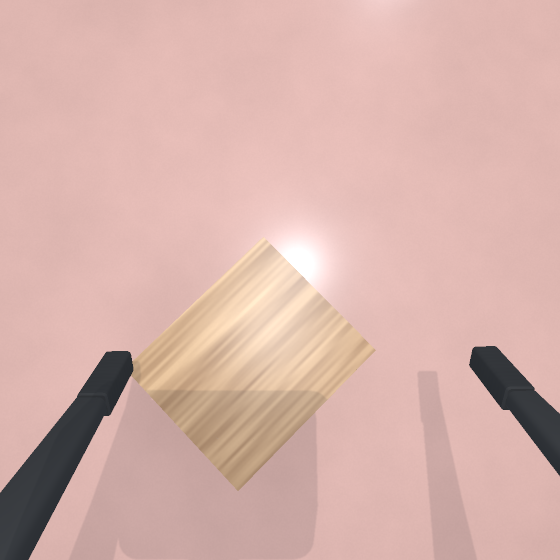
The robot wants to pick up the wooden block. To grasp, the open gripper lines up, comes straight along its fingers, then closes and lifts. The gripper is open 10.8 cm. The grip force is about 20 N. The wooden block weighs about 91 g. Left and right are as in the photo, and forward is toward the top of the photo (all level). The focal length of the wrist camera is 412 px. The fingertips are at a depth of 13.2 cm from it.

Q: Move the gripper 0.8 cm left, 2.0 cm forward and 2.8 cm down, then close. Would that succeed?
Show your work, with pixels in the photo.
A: Open fingertips: [138, 304] and [412, 301]
Their height above the table: 2.6 cm
Way in: clear.
The fingers overlap it by 1.5 cm from their tips.
They meet a corner or a slope.
That's too steep for friction to hold.
Answer: No.
